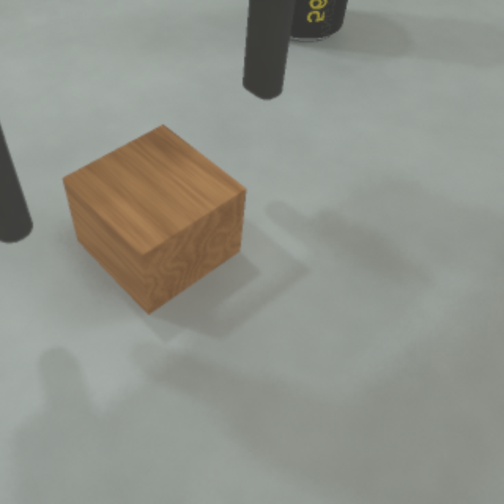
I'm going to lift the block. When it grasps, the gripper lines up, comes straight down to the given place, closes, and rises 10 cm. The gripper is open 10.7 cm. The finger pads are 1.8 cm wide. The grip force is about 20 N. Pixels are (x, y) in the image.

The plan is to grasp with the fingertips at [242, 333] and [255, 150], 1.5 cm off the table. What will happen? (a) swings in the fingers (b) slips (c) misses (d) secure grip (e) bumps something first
b
